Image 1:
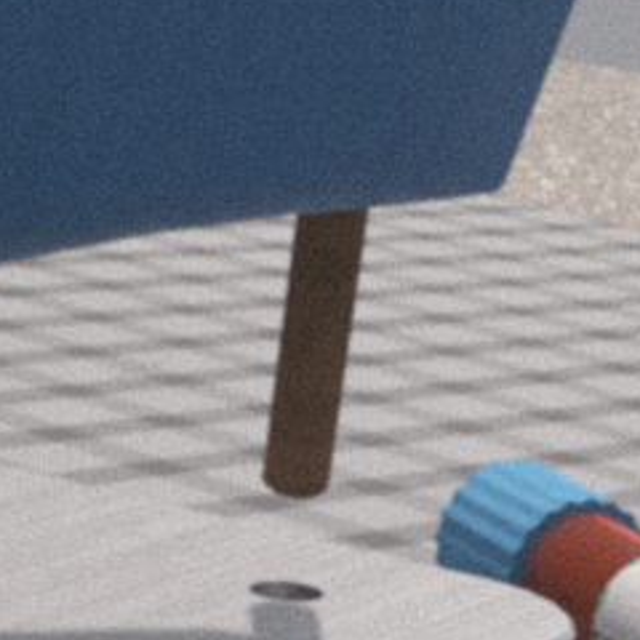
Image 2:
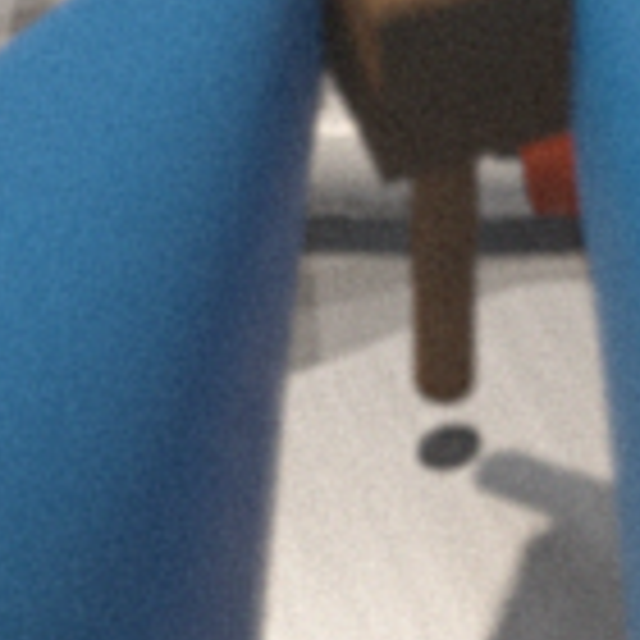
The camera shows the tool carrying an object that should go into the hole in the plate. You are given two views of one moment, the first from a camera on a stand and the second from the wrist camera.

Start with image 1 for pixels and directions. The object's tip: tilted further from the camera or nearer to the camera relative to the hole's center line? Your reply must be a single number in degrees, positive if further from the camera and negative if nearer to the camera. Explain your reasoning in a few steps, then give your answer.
If it were straight, the object would be seen about 76° from end-on
It's seen about 62° from end-on
Its rear end leans 76 - 62 = 14° nearer to the camera, so its tip points further from the camera
Answer: +14
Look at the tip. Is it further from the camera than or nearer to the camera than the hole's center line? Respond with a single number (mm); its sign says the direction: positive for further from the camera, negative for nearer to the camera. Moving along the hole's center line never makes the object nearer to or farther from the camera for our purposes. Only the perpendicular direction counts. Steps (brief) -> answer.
Image 1: tip at [294, 486], hole at [286, 591]
Image 2: tip at [444, 385], hole at [449, 447]
Let g be the gap along the axis, d the offset away from image 1's camera, and s the offset to the right in image 1
s ≈ 0.0 mm
In image 1 it looks 6.3 mm out along the axis: 0.96 g + 0.26 d = 6.3
In image 2 it looks 1.0 mm across the axis (right is positive): -0.6 d + 0.8 s = 1.0
Solving: g = 7.0 mm, d = -1.7 mm
Answer: -1.7
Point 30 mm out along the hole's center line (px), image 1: [325, 94]
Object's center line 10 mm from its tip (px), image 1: [315, 335]
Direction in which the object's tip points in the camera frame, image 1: [-0.19, 0.81, 0.55]
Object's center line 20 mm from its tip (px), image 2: [443, 173]
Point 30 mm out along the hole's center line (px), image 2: [331, 104]
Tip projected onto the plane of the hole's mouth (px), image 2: [469, 456]
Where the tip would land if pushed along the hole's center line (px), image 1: [285, 598]
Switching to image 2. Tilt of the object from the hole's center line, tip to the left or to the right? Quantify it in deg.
11° left
